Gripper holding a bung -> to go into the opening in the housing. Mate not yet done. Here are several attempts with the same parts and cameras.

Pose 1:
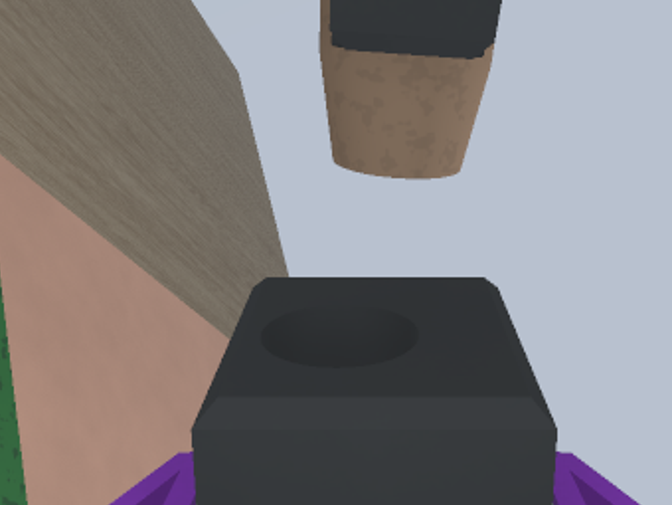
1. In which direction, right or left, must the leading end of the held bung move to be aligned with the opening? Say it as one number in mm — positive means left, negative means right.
6.7

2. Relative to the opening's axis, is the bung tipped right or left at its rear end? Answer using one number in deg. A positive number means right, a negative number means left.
4.1

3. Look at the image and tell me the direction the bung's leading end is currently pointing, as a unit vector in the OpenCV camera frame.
[-0.07, 0.95, 0.29]

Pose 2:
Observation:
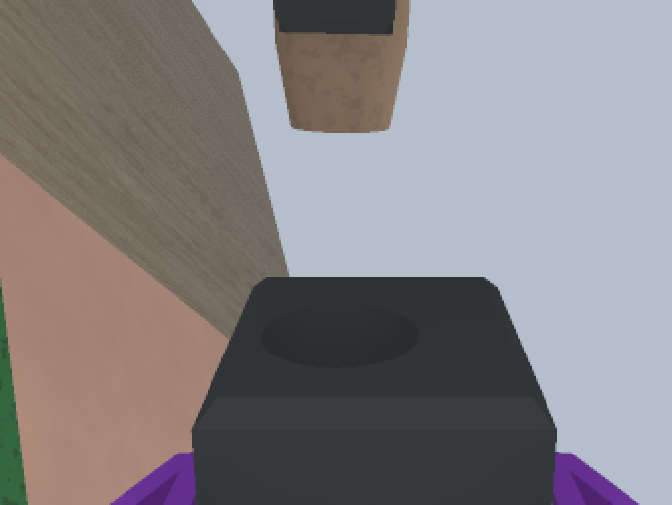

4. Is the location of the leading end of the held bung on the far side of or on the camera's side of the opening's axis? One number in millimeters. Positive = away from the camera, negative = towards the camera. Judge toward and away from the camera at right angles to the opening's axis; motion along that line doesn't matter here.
27.2

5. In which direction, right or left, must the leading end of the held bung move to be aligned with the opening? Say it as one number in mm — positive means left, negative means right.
0.4

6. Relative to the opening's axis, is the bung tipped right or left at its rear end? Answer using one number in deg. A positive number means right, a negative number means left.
1.4

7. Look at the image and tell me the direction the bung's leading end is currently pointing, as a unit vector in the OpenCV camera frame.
[-0.02, 0.97, 0.24]

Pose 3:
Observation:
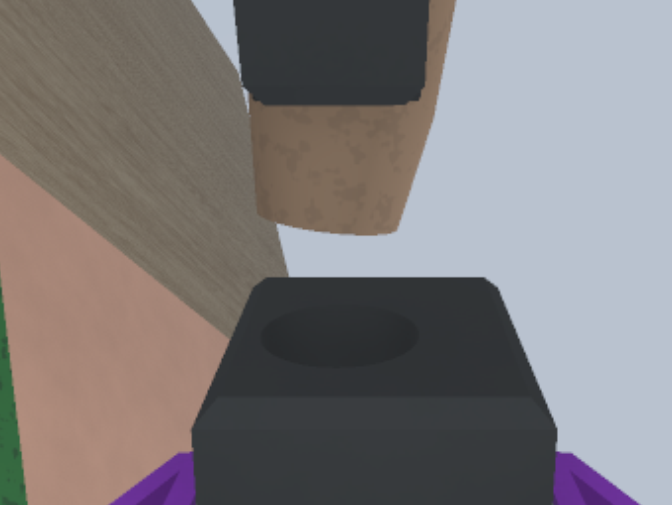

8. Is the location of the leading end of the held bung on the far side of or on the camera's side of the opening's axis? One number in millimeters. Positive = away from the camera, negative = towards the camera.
-9.9

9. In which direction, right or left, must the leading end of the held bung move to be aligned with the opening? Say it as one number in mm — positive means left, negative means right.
-1.2

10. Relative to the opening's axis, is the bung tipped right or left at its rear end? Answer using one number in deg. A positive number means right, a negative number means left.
7.7

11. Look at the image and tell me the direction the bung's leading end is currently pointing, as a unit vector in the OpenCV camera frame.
[-0.13, 0.98, 0.18]

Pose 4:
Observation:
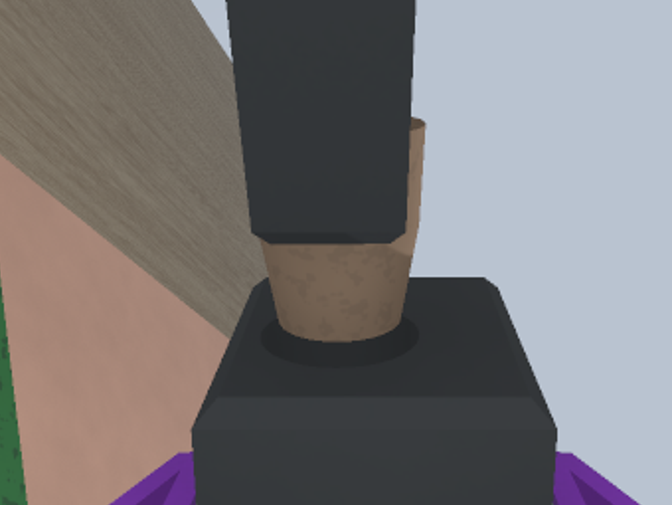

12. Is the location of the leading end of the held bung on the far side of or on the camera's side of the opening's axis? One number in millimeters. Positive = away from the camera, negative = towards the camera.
0.0

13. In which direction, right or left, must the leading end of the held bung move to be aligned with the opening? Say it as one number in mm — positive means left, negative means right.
0.0

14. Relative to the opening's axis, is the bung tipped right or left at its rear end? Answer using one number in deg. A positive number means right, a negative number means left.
0.0

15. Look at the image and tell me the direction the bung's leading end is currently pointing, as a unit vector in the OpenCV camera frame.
[0.00, 0.96, 0.27]

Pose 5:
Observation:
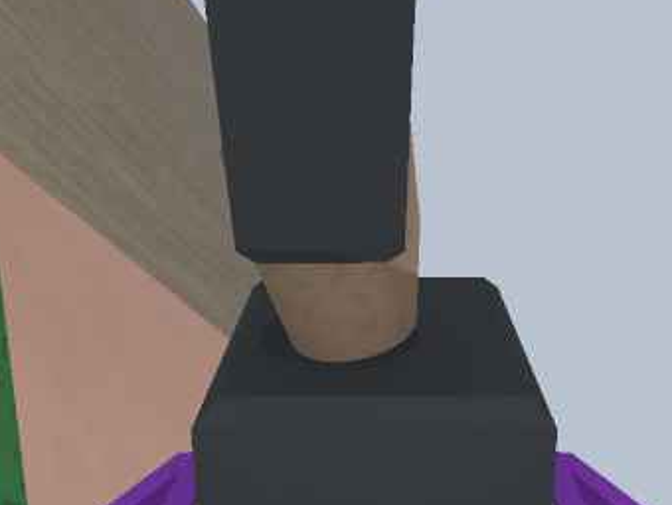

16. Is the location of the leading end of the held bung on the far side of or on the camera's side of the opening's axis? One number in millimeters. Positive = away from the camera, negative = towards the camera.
-4.3

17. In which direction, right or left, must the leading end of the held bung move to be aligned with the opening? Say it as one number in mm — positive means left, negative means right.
1.6

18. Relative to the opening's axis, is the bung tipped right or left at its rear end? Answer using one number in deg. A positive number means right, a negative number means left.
-9.5

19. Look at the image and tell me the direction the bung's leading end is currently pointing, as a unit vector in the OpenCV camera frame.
[0.16, 0.91, 0.39]
